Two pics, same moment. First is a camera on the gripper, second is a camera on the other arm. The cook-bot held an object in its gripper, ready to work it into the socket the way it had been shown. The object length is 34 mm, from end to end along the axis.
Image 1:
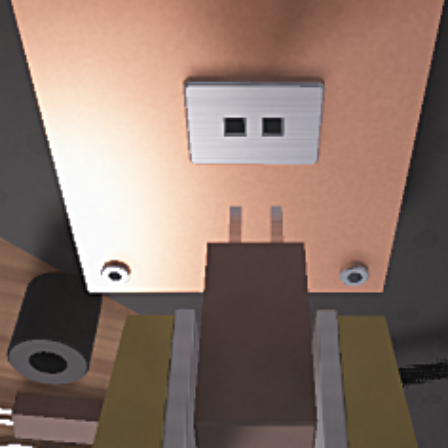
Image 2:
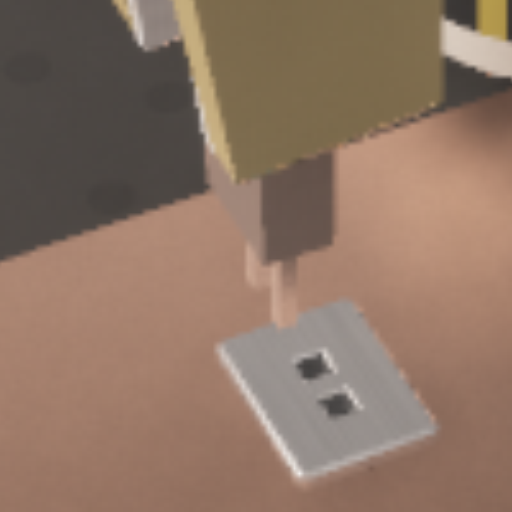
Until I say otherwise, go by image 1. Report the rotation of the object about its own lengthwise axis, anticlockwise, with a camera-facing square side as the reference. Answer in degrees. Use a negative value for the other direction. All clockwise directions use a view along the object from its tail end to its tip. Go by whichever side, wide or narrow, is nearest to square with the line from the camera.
0

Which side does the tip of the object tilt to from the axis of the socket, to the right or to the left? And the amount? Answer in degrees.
0°

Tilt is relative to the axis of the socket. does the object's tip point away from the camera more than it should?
yes

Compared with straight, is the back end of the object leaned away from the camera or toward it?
Toward the camera

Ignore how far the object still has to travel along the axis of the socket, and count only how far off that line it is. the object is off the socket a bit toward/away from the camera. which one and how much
away, 4.5 mm

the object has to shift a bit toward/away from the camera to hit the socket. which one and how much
toward, 4.5 mm
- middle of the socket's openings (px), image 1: (254, 127)
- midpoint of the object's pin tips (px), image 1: (256, 210)
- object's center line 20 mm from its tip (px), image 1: (255, 329)
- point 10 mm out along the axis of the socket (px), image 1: (253, 174)
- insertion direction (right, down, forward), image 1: [0.00, -0.74, 0.68]
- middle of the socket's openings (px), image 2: (326, 383)
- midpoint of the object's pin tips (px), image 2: (271, 301)
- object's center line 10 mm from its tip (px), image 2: (269, 206)
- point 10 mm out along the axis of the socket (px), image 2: (320, 296)
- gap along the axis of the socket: 11.7 mm
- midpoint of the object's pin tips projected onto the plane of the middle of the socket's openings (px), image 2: (279, 402)
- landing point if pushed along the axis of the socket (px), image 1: (256, 153)

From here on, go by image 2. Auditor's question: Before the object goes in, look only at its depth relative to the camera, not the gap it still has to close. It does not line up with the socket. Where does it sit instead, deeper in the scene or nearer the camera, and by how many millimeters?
Nearer the camera, 1.9 mm

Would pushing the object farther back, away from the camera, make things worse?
No
